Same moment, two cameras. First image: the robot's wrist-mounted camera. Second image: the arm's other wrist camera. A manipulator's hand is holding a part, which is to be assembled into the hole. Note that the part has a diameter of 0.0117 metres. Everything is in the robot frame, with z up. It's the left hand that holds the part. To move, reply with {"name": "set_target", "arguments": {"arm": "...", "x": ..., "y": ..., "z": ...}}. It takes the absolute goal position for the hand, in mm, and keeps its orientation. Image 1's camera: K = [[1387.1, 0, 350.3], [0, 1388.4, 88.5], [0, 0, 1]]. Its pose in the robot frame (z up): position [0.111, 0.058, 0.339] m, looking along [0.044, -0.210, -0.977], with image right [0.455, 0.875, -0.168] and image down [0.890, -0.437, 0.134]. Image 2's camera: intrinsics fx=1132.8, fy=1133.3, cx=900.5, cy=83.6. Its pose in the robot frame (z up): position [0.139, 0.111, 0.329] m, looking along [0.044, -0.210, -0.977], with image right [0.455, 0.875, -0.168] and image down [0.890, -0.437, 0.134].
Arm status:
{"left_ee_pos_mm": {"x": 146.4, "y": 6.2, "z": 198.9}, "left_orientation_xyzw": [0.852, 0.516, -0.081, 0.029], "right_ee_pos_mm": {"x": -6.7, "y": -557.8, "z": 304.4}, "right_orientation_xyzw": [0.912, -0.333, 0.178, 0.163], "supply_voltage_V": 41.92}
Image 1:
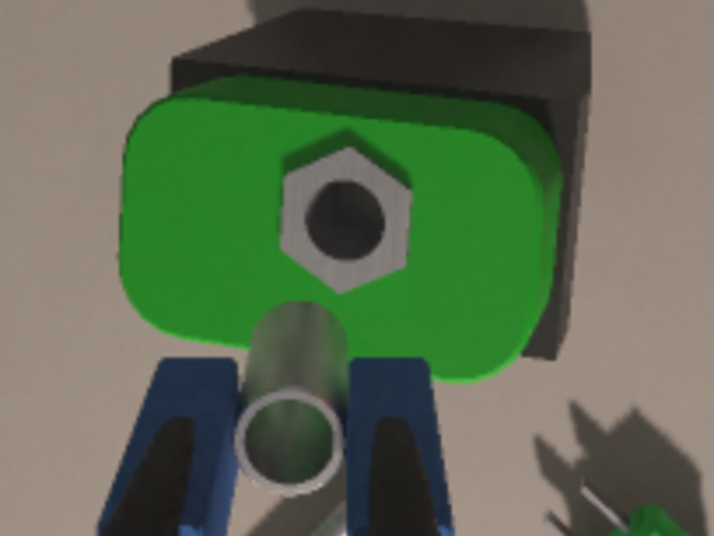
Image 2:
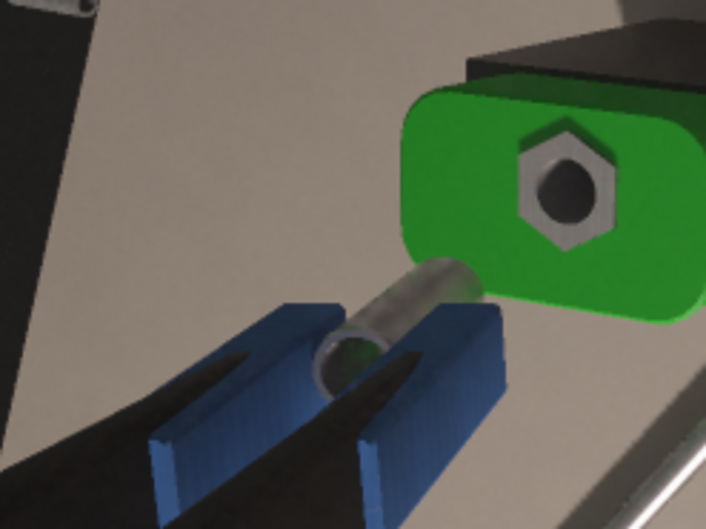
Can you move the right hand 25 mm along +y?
{"name": "set_target", "arguments": {"arm": "right", "x": -6.7, "y": -532.8, "z": 304.4}}
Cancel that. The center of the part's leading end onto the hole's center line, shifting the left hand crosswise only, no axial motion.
{"name": "set_target", "arguments": {"arm": "left", "x": 138.5, "y": 3.0, "z": 198.2}}
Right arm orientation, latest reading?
[0.912, -0.333, 0.178, 0.163]
